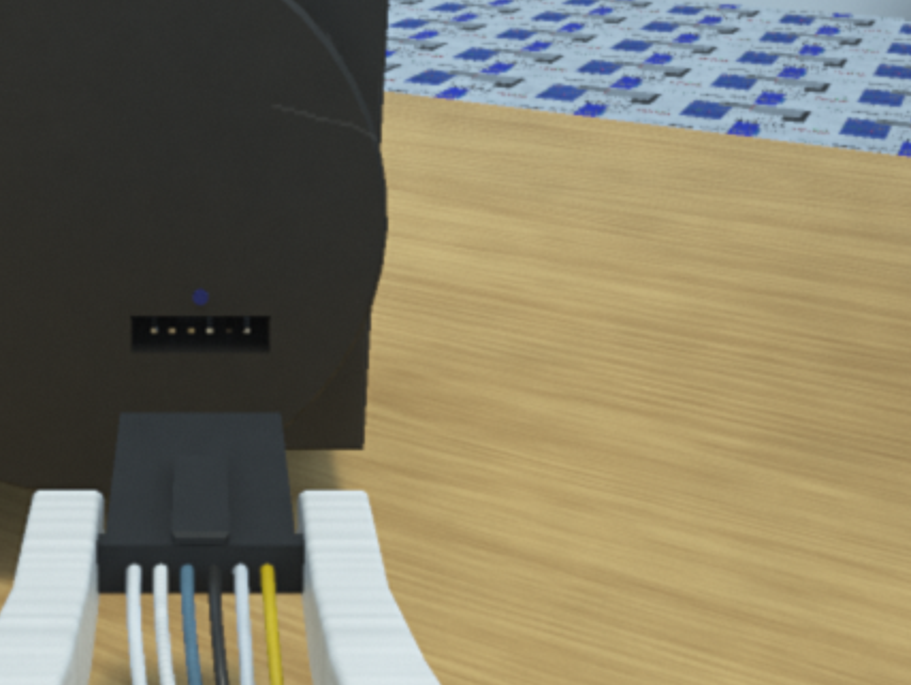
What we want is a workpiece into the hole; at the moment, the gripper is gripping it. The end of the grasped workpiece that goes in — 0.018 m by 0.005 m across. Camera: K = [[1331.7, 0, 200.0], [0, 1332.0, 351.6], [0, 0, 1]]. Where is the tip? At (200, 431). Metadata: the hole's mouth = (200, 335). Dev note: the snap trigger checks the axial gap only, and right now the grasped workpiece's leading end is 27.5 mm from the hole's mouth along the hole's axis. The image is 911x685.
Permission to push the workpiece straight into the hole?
Yes. It's lined up and straight, so slide it straight in.

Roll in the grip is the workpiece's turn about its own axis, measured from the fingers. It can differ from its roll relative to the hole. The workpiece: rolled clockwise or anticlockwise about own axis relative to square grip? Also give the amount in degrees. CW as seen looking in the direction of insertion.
0°

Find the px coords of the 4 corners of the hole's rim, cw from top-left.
(130, 316), (270, 316), (269, 353), (131, 353)

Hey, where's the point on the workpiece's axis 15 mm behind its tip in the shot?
(200, 498)

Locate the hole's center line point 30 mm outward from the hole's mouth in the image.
(200, 441)

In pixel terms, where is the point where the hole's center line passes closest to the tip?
(200, 431)

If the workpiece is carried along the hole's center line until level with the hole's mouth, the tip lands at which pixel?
(200, 335)
